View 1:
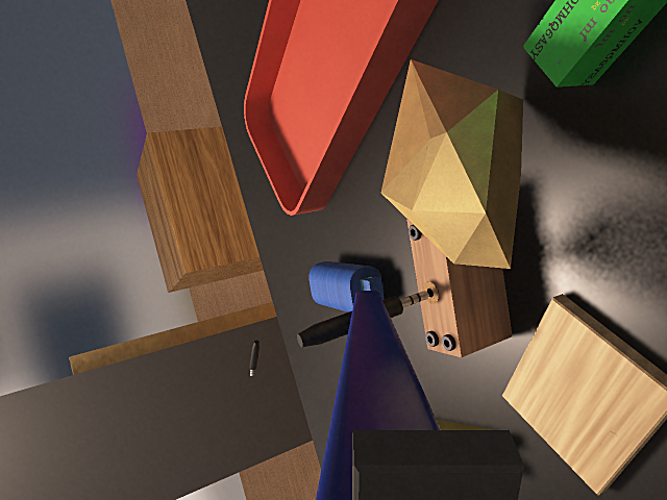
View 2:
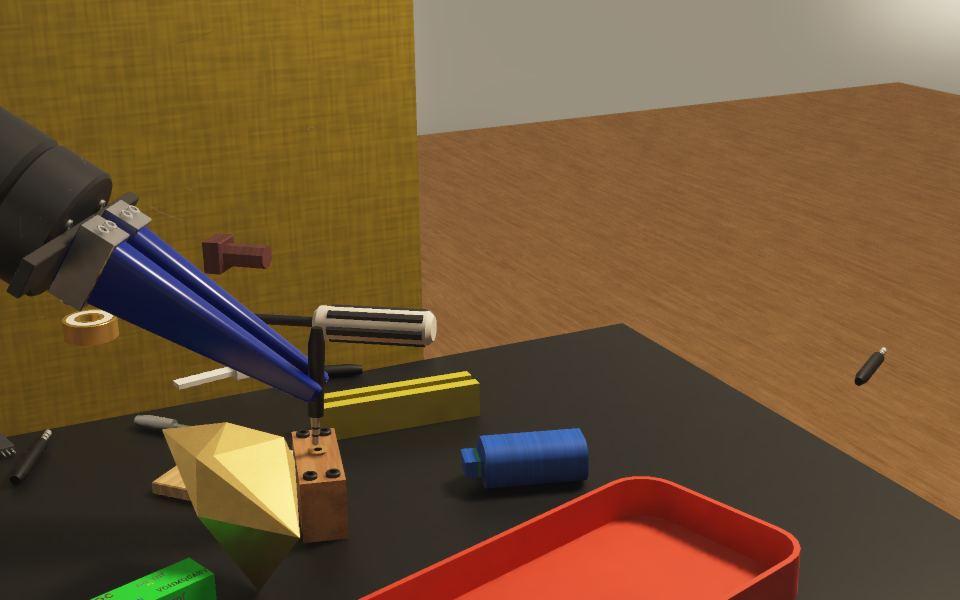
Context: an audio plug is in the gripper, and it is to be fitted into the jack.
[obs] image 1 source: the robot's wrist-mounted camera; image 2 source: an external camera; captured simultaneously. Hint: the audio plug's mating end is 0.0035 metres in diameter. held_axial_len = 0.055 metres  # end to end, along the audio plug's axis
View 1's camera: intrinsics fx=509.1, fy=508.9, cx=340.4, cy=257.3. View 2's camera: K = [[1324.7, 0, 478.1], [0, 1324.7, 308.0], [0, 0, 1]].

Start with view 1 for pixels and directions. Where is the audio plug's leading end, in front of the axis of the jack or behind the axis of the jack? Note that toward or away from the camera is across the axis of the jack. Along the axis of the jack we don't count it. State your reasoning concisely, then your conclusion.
View 1: leading end at [426, 294], jack at [430, 292]
View 2: leading end at [315, 444], jack at [317, 449]
Let g be the gap along the axis, d the offset away from view 1's camera, and s the offset downward in view 1
s ≈ 0.2 mm
In view 1 it looks 1.5 mm out along the axis: 0.79 g + 0.61 d = 1.5
In view 2 it looks -1.0 mm across the axis (right is positive): 0.95 d - 0.31 s = -1.0
Solving: g = 2.7 mm, d = -1.0 mm
Final answer: In front

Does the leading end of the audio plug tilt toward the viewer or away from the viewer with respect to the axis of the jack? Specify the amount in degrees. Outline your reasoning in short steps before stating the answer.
Leading end at [426, 294]
50 mm back along its center line: [313, 335]
If it were straight, that would be at [315, 329]
The difference has a component of 4.9 px away from the viewer
At about 1.18 px/mm, that's 4.9 / 1.18 = 4.2 mm
Its back end leans asin(4.2 / 50) = 5° that way, so its leading end points toward the viewer
Final answer: Toward, 5°

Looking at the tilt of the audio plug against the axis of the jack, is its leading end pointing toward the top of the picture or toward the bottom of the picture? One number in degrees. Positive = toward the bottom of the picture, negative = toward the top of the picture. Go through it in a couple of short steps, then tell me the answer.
Leading end at [426, 294]
50 mm back along its center line: [313, 335]
If it were straight, that would be at [315, 329]
The difference has a component of 5.5 px toward the bottom of the picture
At about 2.89 px/mm, that's 5.5 / 2.89 = 1.9 mm
Its back end leans asin(1.9 / 50) = 2° that way, so its leading end points toward the top of the picture
Final answer: -2

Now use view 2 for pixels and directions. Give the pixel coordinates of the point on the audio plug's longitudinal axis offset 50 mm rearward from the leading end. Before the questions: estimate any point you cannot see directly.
[316, 338]

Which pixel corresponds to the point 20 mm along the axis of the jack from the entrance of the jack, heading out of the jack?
[315, 408]

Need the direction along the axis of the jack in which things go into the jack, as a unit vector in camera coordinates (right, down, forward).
[0.01, 0.94, 0.33]

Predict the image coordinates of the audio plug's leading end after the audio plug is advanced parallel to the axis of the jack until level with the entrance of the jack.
[315, 449]

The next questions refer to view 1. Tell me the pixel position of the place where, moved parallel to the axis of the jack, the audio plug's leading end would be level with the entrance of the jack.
[432, 292]

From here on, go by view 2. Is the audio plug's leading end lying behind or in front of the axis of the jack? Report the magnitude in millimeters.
In front, 0.2 mm
